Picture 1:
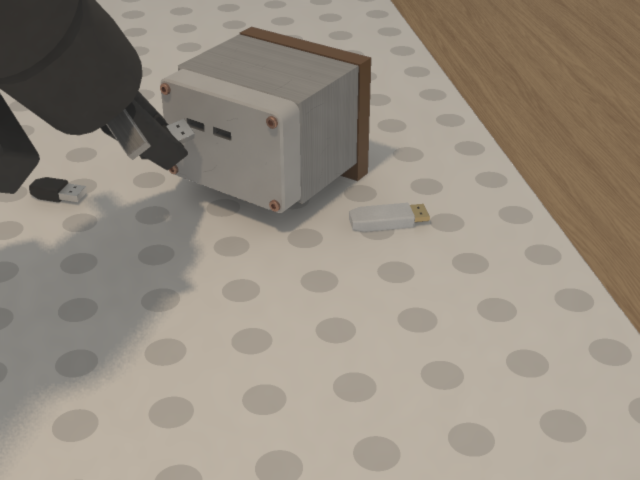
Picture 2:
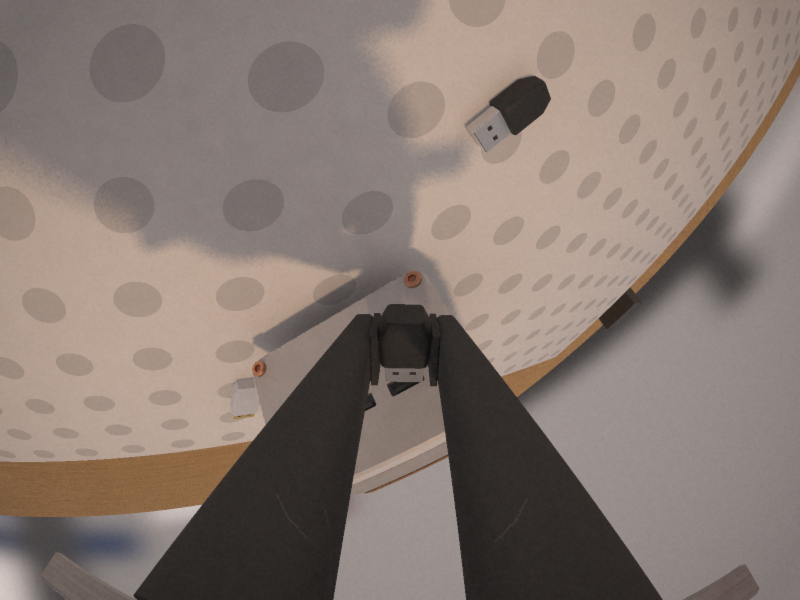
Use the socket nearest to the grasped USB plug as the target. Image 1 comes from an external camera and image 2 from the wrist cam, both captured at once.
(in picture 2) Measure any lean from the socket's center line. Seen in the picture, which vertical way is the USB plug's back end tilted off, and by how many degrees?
Up, 16°
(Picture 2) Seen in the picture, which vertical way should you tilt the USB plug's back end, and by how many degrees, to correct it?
Down, 16°
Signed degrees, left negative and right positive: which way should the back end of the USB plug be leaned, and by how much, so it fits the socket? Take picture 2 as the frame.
-16°
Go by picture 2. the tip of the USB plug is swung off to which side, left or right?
left
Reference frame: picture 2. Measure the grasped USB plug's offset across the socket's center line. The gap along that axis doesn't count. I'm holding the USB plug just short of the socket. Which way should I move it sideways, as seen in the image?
Left.
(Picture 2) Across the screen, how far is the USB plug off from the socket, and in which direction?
0.7 mm to the right
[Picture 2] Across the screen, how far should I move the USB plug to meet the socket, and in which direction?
0.7 mm to the left
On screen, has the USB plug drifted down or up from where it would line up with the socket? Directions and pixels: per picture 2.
Up
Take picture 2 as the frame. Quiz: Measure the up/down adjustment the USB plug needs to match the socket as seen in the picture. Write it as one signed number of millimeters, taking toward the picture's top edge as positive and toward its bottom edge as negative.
-1.0 mm
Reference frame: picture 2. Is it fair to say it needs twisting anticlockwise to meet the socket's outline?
Yes
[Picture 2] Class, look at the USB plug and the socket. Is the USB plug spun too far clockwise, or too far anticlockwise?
clockwise
